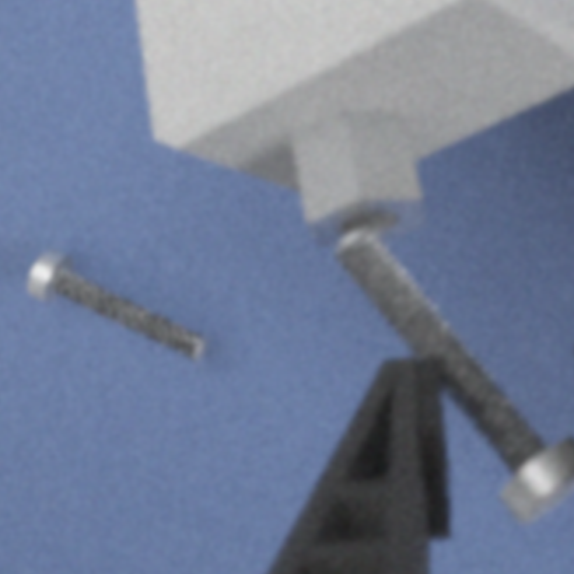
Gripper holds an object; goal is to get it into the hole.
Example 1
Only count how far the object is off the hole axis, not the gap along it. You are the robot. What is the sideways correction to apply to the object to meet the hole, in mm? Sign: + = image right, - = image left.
+2 mm

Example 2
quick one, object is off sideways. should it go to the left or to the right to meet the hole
to the right

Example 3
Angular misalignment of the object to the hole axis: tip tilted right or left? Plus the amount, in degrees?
27.2 degrees left

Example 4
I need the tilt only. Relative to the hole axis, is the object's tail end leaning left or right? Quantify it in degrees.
27.2 degrees right

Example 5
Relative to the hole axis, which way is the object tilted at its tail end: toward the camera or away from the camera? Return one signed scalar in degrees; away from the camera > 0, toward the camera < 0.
-0.5

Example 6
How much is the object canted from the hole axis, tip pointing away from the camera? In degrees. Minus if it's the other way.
0.5

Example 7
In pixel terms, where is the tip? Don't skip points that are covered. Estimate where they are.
(351, 243)

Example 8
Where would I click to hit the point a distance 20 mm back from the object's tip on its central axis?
(473, 391)

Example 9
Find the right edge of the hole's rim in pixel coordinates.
(399, 218)

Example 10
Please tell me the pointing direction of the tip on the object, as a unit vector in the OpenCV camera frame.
[-0.61, -0.72, 0.33]

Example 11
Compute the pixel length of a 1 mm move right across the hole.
9.7

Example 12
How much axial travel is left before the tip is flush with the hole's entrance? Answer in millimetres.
2 mm

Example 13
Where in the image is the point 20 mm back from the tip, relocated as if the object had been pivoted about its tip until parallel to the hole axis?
(386, 430)

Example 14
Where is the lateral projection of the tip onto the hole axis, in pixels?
(371, 239)
